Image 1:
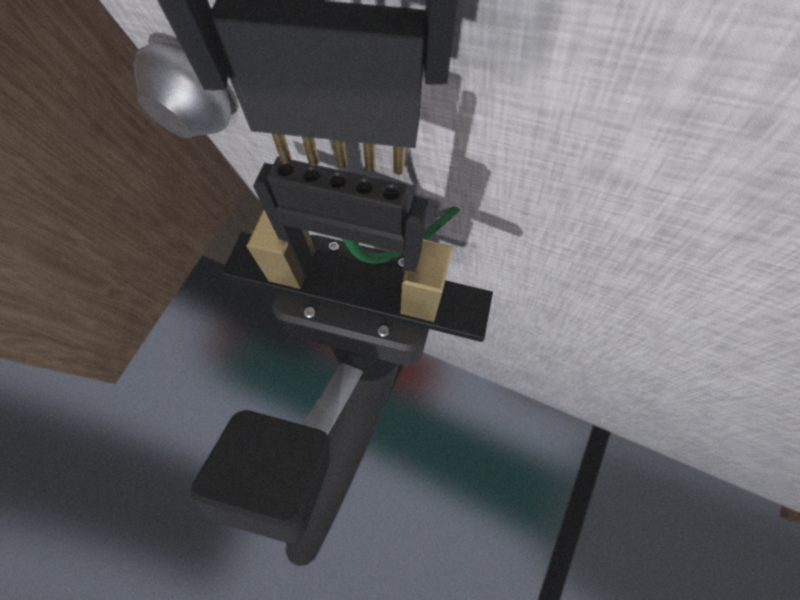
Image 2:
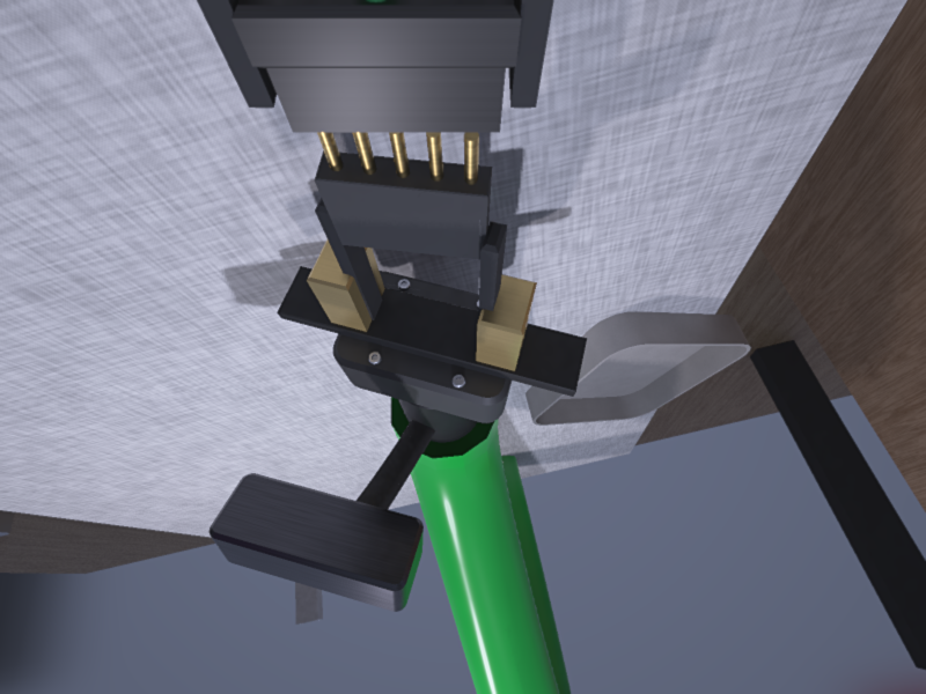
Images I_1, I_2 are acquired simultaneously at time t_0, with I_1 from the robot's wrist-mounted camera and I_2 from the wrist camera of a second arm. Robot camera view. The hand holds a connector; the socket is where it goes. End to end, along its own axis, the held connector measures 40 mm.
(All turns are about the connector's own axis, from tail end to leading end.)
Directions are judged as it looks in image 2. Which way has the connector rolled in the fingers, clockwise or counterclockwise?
counterclockwise
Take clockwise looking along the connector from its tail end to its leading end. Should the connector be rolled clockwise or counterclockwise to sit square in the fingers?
counterclockwise
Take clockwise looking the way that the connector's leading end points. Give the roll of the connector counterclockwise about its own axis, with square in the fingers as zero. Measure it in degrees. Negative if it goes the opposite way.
-9
